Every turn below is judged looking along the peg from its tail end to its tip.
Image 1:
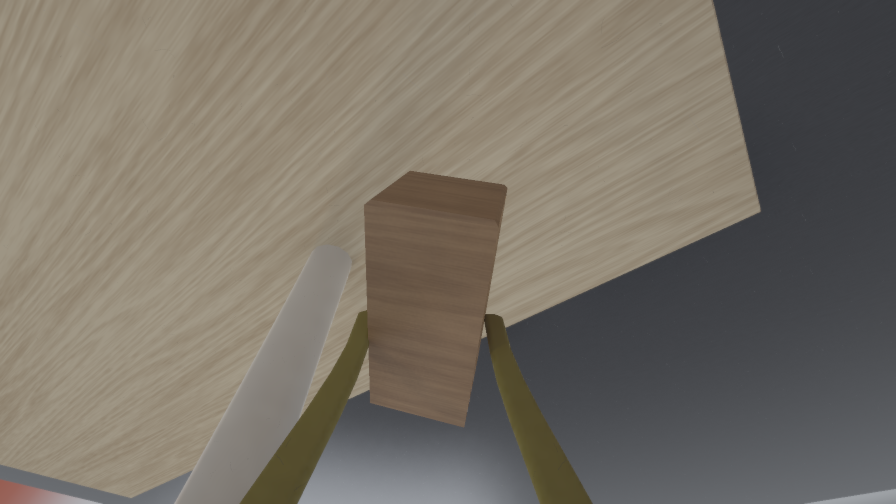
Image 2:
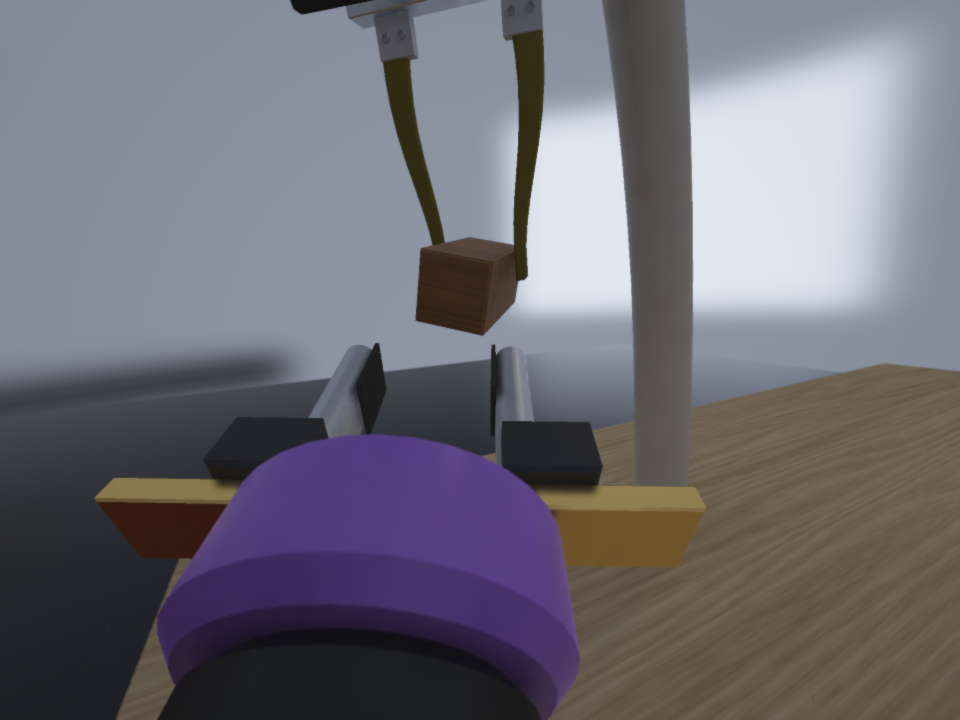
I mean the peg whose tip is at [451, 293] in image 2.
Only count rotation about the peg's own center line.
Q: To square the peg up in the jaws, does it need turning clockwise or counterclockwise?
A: Clockwise

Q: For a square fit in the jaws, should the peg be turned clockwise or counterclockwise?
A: Clockwise
